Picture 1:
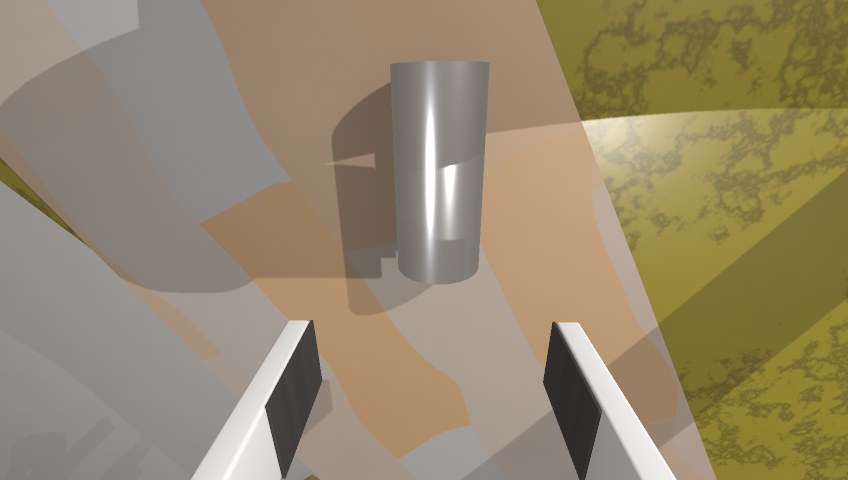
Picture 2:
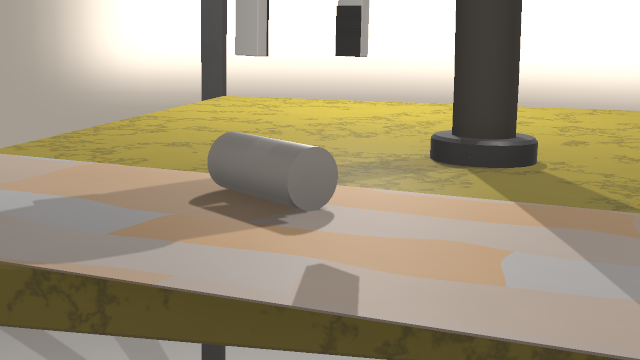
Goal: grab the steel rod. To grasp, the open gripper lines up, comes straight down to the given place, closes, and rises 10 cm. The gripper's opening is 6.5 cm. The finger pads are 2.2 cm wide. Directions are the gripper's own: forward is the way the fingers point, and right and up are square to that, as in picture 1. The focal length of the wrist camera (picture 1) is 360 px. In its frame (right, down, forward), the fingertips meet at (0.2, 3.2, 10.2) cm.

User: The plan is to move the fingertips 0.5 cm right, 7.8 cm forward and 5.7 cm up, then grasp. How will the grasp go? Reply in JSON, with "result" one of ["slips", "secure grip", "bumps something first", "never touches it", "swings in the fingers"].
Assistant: {"result": "secure grip"}

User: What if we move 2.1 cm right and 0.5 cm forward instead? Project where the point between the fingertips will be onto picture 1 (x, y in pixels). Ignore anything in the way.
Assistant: (503, 340)

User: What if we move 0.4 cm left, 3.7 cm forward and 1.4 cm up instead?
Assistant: (421, 252)
